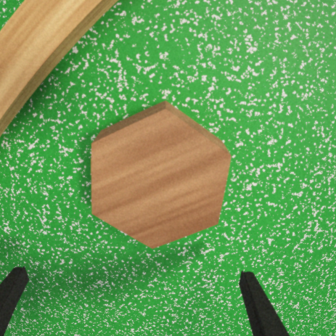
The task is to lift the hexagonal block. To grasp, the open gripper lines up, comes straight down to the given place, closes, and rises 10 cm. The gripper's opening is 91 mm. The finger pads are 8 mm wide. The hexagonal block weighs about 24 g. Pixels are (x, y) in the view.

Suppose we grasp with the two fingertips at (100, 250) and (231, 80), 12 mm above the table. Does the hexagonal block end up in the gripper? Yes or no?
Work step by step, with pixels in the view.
Way in: clear.
The fingers overlap it by 6 mm from their tips.
Width at the pads: 50 mm
Once gripped, the pads press on it head-on.
Weight: about 24 g
Center of mass: (158, 176), 2 mm horizontally from the middle of where it's gripped
The pads can hold that.
Answer: Yes
